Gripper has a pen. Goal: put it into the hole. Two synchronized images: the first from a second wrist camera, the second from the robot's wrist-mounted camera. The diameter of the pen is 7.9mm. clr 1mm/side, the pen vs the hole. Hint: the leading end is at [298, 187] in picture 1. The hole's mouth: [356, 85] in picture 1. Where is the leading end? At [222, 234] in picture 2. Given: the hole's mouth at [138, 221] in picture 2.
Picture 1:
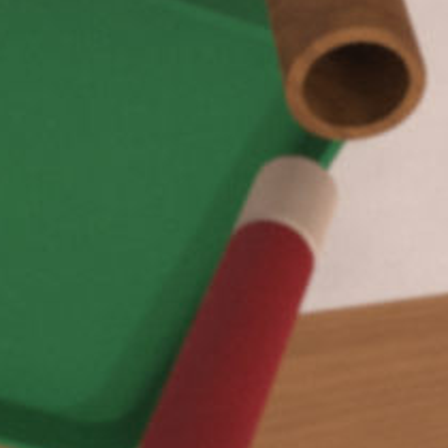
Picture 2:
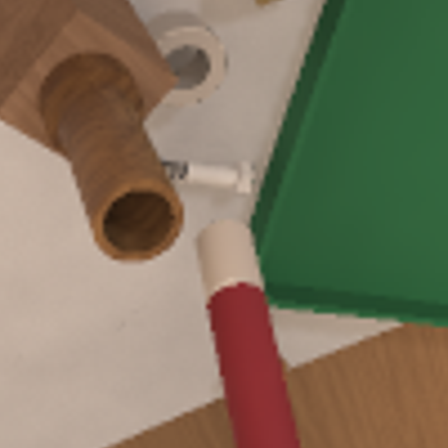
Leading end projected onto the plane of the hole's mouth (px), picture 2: [220, 230]

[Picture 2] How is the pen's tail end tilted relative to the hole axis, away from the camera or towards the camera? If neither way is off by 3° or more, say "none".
Away

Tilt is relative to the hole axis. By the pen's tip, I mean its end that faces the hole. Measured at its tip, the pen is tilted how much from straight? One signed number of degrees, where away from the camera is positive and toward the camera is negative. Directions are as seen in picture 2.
-17°
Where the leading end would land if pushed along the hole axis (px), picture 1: [296, 179]
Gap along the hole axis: 1.2 mm
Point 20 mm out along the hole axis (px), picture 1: [393, 227]

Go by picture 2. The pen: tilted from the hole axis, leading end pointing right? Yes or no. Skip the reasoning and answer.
Yes

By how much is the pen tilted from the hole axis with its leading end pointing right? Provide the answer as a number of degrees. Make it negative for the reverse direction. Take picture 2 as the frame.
11
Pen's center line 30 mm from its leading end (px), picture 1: [224, 374]

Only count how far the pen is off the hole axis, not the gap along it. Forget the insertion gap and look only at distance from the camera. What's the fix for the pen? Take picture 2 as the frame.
Move it toward the camera.

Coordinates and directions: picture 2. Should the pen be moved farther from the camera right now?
No
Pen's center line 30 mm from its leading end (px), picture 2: [260, 411]
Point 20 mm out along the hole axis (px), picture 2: [168, 293]
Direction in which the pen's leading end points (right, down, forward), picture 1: [0.34, -0.48, 0.81]
